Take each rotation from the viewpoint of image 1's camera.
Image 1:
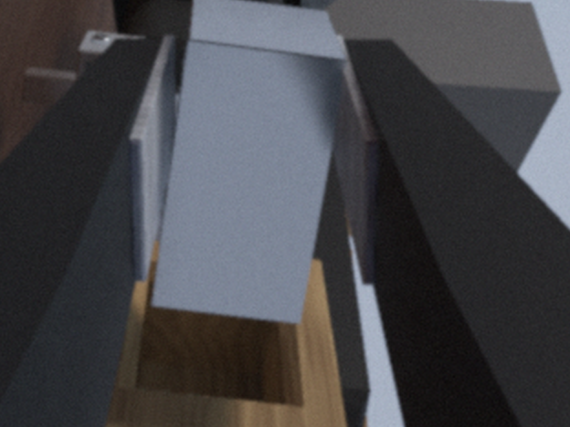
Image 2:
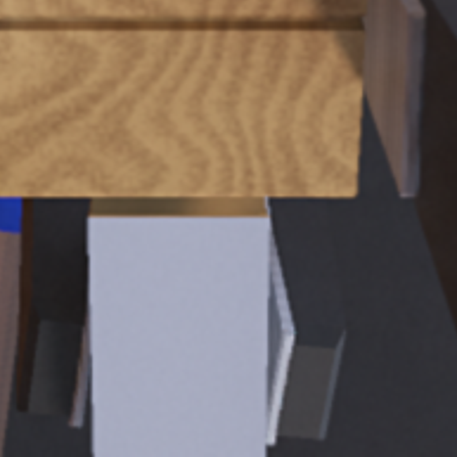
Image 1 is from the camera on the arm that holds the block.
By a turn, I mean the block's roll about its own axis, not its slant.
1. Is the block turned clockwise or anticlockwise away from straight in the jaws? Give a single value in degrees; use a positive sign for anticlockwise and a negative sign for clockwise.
2
